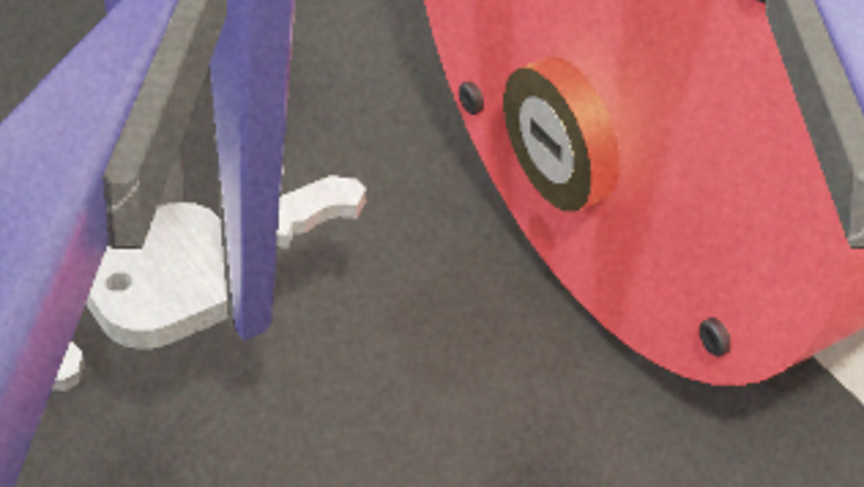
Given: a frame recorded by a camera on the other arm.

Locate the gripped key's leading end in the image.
[361, 190]

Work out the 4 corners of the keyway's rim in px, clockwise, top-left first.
[530, 117], [562, 148], [561, 163], [530, 132]

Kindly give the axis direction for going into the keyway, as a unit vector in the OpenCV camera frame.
[0.83, -0.31, 0.46]

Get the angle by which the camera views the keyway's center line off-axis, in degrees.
63

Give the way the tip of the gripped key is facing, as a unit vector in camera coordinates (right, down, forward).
[0.83, -0.31, 0.46]

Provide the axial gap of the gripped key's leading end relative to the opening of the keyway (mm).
27.2

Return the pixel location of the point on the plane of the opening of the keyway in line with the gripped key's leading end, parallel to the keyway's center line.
[508, 129]

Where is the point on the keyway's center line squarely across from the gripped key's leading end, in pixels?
[395, 204]

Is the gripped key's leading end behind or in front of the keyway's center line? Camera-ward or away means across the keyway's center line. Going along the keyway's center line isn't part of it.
Behind

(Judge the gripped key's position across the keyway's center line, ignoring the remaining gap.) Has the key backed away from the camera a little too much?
Yes

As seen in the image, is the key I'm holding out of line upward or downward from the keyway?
upward

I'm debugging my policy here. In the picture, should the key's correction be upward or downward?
Downward

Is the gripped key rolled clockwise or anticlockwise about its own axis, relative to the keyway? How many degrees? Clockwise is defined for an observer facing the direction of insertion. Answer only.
0°
